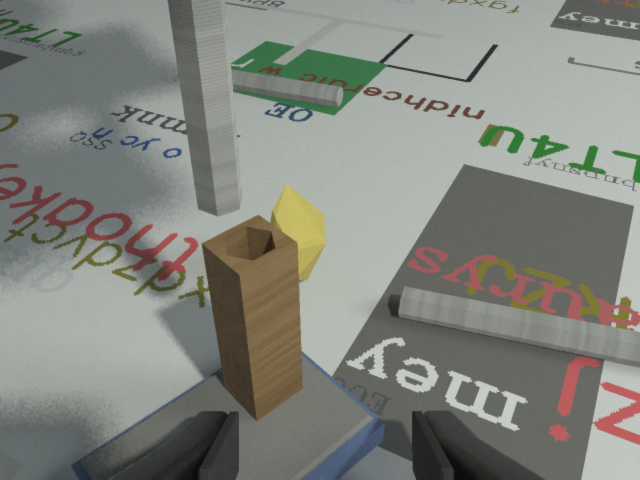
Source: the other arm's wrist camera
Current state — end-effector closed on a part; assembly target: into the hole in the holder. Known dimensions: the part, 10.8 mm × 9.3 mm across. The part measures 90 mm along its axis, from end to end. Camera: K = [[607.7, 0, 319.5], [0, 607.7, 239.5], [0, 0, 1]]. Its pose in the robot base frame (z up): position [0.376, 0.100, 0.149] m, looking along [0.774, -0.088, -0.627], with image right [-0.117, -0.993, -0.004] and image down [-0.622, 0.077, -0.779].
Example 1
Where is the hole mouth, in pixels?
[249, 242]
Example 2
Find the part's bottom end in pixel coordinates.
[220, 203]
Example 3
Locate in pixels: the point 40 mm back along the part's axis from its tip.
[200, 26]
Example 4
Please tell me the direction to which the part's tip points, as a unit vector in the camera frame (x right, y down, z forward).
[-0.01, 0.78, 0.63]
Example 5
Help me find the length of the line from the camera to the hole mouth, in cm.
13.7 cm
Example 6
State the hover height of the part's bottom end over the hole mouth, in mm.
6.2 mm
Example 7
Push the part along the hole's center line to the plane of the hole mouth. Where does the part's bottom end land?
[223, 225]
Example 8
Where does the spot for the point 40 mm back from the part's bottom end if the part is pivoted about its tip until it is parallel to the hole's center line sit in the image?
[197, 25]
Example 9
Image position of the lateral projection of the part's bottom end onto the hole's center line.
[247, 220]
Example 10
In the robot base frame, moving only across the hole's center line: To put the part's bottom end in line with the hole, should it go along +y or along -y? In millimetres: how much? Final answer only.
-y, 5.8 mm
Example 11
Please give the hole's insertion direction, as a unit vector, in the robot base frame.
[0.00, 0.00, -1.00]
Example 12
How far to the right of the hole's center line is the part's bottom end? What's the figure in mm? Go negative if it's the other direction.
-5.4
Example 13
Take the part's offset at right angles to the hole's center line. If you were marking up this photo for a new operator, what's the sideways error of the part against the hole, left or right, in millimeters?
Left, 5.4 mm
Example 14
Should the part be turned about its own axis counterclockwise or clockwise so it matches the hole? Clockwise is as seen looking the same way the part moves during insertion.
counterclockwise
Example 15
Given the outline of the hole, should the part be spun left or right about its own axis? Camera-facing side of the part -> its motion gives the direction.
right
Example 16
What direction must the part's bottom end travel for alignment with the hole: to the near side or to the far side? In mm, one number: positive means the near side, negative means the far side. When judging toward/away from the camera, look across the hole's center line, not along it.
7.6
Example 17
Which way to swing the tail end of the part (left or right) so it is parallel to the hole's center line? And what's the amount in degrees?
left, 1°
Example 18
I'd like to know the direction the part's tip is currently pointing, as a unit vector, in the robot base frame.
[0.01, 0.01, -1.00]
